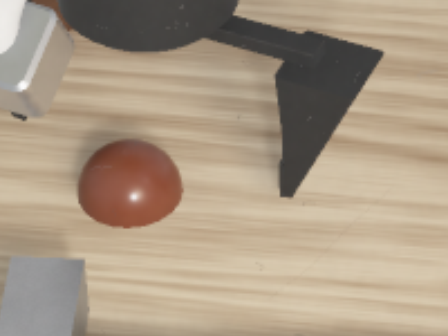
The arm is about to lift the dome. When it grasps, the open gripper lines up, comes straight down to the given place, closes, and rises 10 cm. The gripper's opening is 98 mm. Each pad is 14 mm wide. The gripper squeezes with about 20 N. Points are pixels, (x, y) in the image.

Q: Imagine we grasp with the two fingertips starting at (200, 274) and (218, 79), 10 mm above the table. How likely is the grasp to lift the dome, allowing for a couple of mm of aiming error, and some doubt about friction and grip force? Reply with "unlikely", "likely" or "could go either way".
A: unlikely
